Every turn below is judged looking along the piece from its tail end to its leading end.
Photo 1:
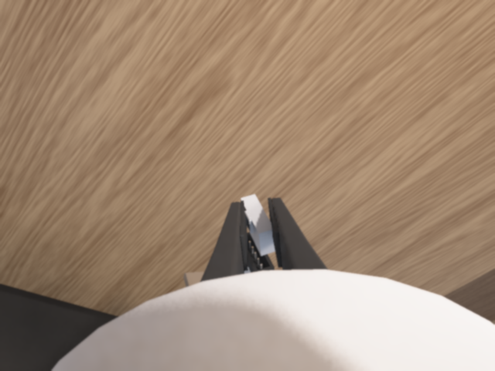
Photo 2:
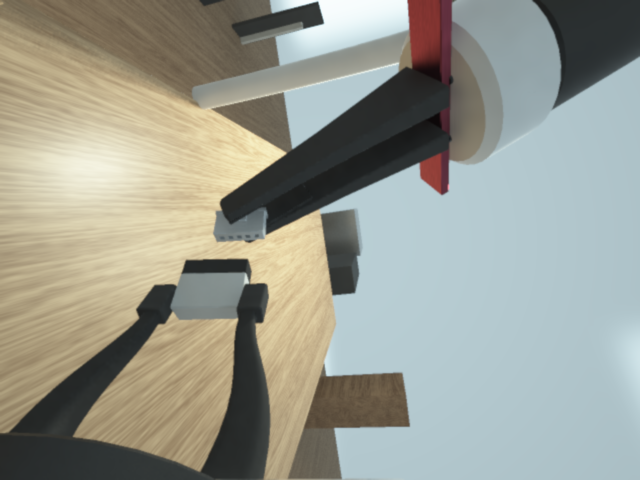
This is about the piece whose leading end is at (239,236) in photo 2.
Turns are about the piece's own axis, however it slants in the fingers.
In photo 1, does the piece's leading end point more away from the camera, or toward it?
away

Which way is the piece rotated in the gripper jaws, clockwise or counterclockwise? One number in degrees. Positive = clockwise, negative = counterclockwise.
-15

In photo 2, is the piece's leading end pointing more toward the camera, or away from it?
toward

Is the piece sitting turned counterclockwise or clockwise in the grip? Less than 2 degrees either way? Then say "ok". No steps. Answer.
counterclockwise
